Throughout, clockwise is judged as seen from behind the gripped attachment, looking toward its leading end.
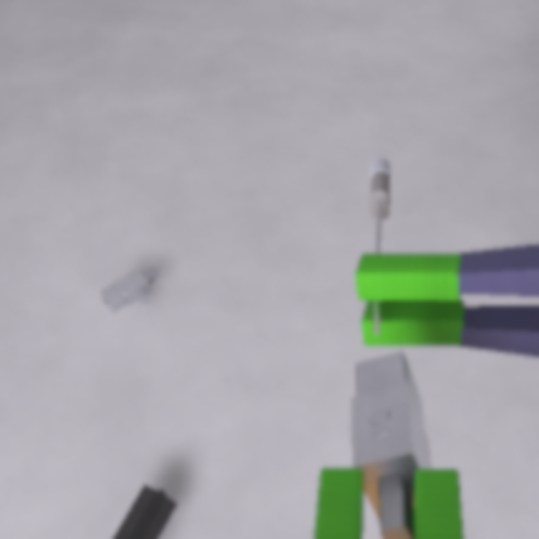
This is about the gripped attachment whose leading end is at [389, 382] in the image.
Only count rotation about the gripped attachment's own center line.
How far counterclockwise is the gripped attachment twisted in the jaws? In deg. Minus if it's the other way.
17
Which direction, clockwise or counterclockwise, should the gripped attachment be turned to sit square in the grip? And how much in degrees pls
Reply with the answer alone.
Clockwise, 17°
